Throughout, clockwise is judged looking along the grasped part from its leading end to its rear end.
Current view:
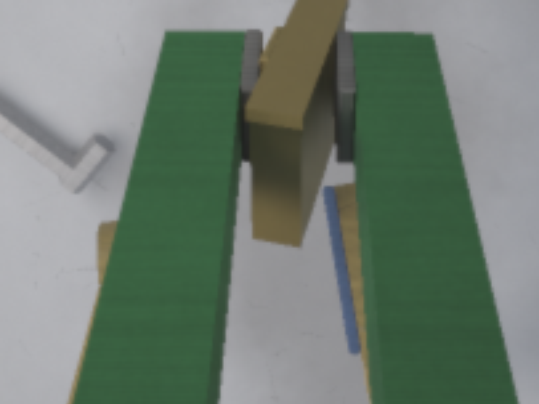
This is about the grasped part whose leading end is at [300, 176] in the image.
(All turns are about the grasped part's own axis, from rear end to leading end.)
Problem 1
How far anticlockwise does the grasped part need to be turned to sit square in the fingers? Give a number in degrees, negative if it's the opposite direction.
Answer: -13.1
